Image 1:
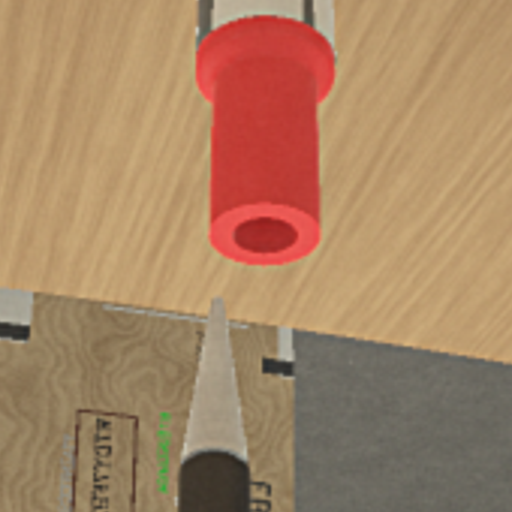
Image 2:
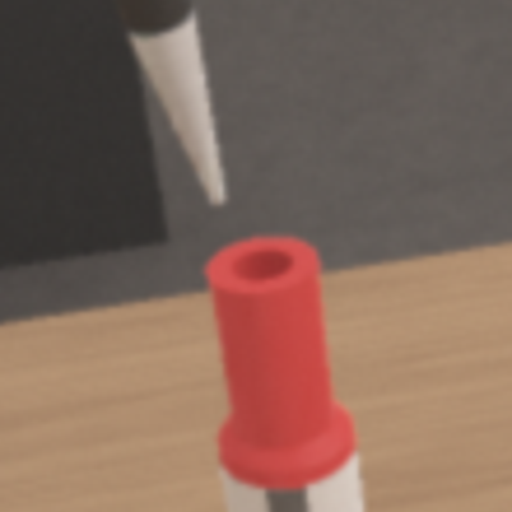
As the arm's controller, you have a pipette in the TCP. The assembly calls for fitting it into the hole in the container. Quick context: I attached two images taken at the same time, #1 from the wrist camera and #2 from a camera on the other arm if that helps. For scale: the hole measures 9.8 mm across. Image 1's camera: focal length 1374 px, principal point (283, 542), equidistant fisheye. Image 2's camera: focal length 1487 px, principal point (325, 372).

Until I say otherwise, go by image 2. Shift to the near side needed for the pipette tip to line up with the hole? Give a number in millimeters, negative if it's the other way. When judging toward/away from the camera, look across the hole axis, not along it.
-8.5

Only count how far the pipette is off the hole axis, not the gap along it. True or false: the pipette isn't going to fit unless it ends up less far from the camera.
False

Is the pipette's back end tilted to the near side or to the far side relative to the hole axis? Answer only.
Near side

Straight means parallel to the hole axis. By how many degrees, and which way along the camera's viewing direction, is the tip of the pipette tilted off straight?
2° away from the camera

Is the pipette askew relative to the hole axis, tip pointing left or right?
Right

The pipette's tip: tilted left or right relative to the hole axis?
Right
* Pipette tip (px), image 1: (217, 300)
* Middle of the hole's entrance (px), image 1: (264, 235)
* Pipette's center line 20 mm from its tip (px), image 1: (215, 419)
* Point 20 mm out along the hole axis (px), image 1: (264, 353)
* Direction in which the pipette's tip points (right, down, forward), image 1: [-0.01, -0.87, 0.50]
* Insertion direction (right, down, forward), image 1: [0.00, -0.93, 0.36]
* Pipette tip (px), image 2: (218, 200)
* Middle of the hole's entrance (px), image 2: (262, 264)
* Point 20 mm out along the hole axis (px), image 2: (245, 143)
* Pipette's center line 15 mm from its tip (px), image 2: (187, 105)
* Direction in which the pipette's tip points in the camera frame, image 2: [0.23, 0.78, 0.58]
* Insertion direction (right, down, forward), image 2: [0.10, 0.83, 0.54]
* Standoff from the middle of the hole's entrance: 15.7 mm
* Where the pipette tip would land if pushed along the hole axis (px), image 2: (233, 297)
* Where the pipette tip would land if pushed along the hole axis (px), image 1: (219, 207)

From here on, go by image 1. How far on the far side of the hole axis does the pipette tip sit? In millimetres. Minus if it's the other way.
-7.3

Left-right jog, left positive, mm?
-6.6 mm

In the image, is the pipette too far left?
Yes
